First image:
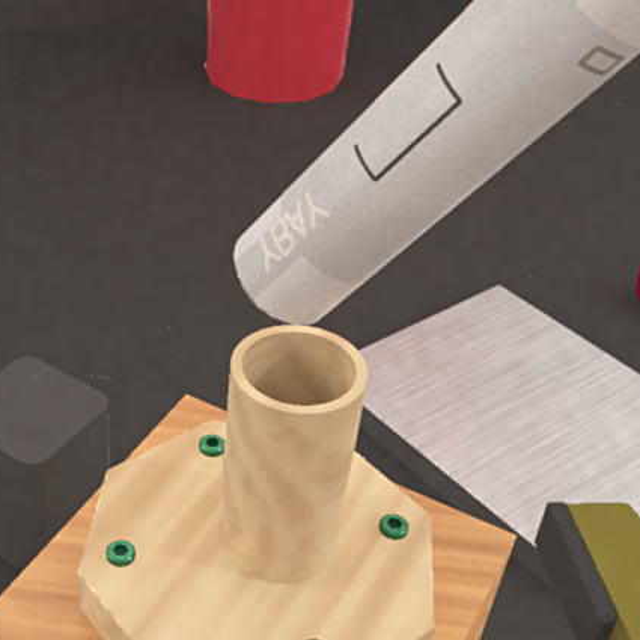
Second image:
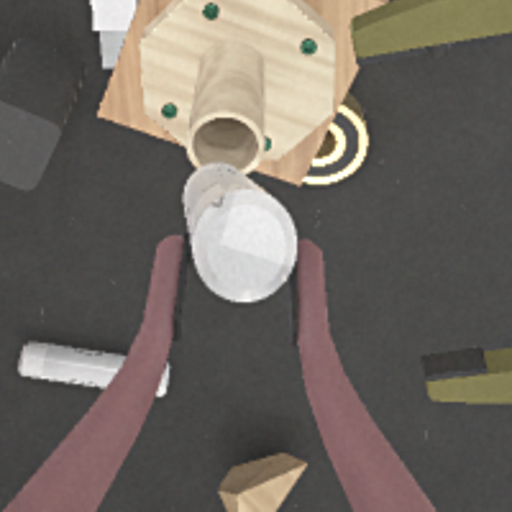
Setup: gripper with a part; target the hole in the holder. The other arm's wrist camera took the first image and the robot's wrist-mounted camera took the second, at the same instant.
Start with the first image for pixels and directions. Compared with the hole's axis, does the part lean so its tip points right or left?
Left

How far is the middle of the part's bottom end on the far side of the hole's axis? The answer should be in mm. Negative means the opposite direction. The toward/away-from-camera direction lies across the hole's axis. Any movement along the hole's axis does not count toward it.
+1.7

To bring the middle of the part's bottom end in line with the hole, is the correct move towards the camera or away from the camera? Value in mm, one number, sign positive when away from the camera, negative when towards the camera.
-1.7

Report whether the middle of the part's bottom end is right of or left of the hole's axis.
Left

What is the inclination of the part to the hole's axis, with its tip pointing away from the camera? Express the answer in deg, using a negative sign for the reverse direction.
+9

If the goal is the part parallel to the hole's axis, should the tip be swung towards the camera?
Yes
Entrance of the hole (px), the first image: [298, 367]
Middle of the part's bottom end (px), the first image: [272, 284]
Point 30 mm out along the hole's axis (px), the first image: [321, 192]
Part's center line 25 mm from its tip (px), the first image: [391, 175]
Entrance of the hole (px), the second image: [225, 145]
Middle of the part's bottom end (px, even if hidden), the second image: [216, 196]
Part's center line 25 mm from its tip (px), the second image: [223, 207]
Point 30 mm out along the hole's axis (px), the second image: [218, 226]
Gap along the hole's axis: 13.3 mm
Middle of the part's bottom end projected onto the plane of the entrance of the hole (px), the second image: [219, 162]
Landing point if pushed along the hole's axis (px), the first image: [265, 356]
